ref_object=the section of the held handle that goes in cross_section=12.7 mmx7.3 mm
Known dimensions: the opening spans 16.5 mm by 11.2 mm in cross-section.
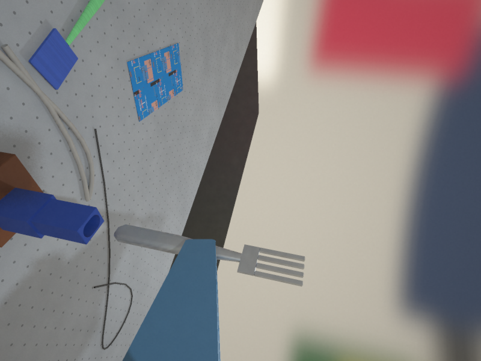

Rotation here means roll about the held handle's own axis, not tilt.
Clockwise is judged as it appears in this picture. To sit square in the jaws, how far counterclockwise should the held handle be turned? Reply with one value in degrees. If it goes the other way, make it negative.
-13
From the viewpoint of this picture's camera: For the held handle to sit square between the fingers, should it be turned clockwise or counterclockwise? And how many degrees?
clockwise, 13 degrees
